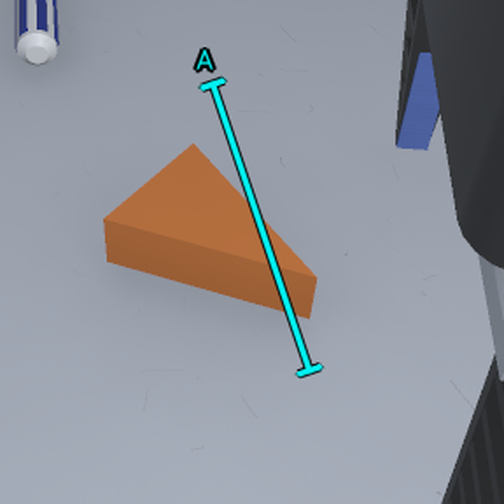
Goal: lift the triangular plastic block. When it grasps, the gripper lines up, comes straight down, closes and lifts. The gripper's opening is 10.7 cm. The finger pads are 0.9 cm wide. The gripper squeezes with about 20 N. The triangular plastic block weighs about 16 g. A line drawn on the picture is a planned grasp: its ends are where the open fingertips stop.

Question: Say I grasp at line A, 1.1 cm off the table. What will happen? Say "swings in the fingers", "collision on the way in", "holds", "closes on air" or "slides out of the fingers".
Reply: holds
